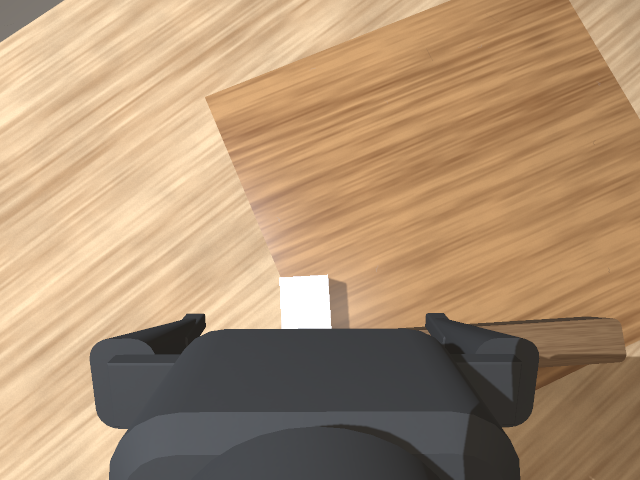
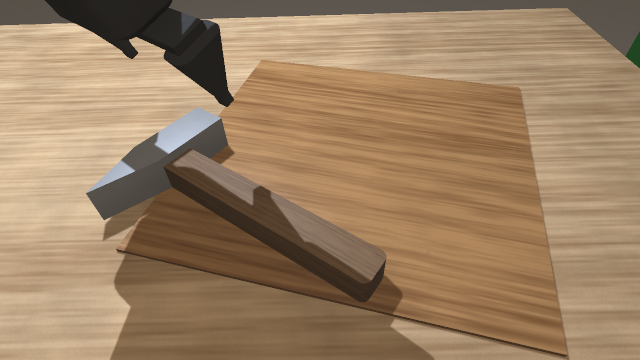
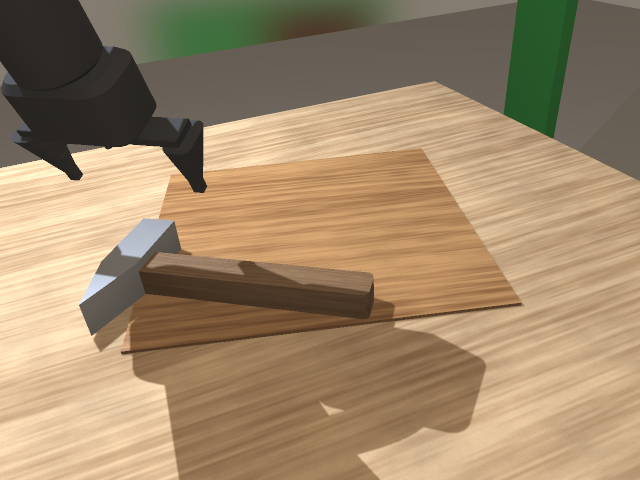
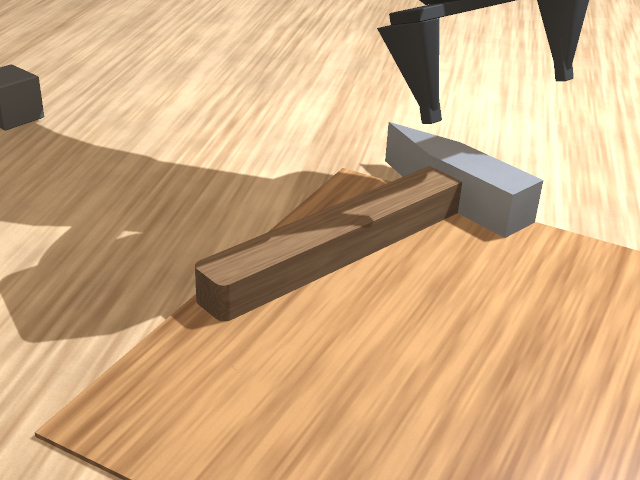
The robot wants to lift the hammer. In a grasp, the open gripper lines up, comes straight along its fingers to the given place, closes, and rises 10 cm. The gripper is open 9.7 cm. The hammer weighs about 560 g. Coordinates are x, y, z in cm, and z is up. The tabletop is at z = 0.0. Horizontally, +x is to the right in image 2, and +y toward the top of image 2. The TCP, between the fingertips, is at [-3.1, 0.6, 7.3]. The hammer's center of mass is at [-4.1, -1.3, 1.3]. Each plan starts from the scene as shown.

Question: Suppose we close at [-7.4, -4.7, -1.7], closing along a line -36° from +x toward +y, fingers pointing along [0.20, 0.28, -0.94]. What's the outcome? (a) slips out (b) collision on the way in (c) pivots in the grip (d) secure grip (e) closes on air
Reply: b

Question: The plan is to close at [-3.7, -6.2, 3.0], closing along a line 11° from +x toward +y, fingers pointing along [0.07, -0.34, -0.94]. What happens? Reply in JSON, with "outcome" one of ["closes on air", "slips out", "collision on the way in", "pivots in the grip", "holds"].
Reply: {"outcome": "closes on air"}
